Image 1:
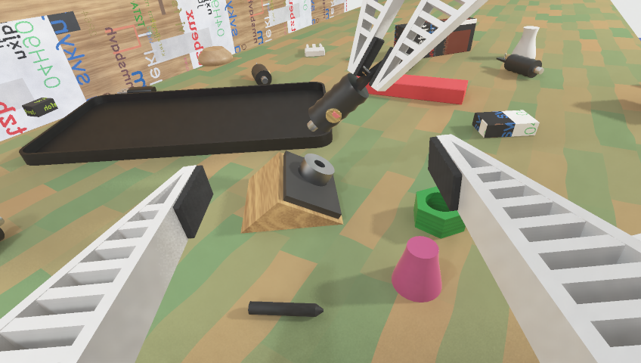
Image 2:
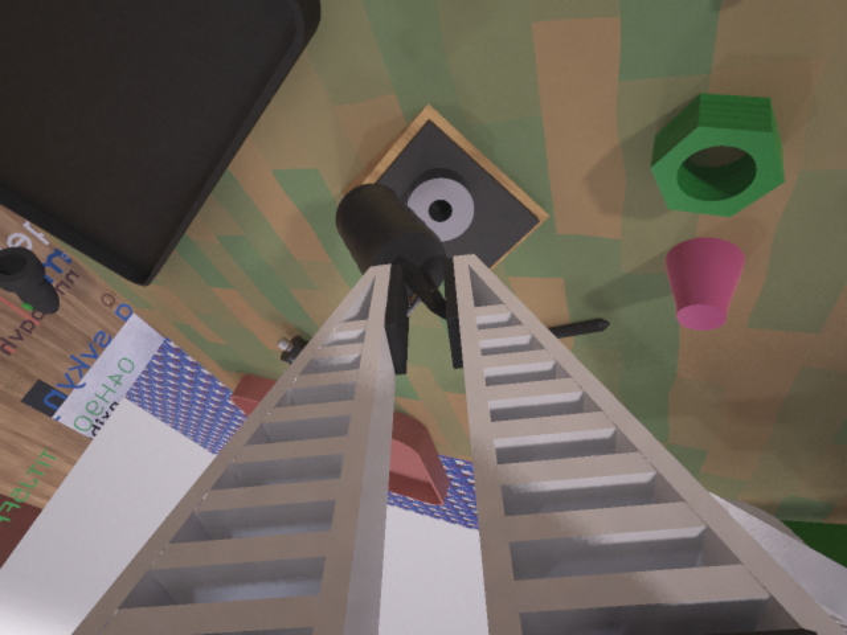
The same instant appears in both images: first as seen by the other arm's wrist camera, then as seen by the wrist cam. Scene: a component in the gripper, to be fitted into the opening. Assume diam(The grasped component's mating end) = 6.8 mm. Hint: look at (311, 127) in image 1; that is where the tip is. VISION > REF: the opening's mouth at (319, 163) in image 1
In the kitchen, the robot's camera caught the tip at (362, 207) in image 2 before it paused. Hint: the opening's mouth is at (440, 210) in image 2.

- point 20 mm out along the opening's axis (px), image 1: (335, 136)
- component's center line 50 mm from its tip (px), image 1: (370, 74)
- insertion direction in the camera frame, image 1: [-0.44, 0.75, 0.49]
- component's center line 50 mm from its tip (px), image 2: (425, 290)
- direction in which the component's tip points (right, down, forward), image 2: [-0.35, -0.49, 0.80]
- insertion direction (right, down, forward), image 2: [0.00, -0.56, 0.83]
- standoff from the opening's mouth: 12 mm
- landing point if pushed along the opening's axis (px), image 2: (366, 192)
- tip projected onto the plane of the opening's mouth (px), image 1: (303, 142)
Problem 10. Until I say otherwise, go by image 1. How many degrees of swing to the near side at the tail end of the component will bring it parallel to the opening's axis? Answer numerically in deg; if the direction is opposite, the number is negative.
-9.1
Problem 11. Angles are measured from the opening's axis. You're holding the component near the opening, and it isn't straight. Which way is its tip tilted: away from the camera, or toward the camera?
away
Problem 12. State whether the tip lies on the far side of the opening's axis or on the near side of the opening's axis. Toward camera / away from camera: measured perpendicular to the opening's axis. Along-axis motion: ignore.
far side
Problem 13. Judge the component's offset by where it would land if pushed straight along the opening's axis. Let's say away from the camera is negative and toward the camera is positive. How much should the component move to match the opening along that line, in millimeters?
+17 mm
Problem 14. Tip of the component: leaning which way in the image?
Left
